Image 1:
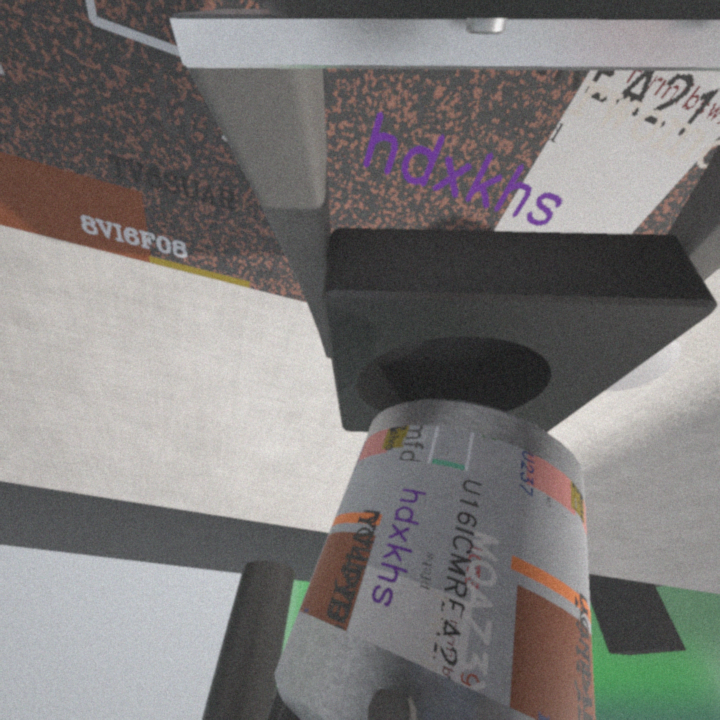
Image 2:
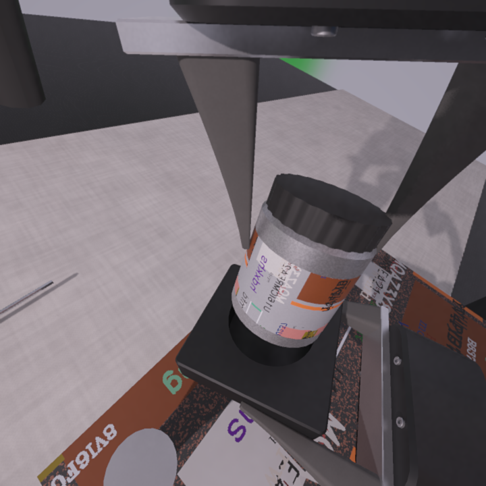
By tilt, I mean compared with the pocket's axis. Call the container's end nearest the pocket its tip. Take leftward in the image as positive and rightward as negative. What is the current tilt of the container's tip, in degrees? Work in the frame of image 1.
-15°

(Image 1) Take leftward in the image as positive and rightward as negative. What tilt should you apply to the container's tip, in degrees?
15°

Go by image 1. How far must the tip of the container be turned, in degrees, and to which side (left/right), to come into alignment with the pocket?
15 degrees, left

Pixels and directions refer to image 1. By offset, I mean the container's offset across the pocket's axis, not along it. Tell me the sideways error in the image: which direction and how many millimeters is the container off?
Right, 2.9 mm

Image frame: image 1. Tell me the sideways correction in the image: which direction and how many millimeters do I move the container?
Left, 2.9 mm

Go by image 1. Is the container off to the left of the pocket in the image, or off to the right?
It's off to the right.

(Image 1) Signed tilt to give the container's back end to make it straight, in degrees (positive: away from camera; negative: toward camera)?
+13°

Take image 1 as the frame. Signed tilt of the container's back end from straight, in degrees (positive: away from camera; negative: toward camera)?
-13°

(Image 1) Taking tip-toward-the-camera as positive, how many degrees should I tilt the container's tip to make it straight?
13 degrees
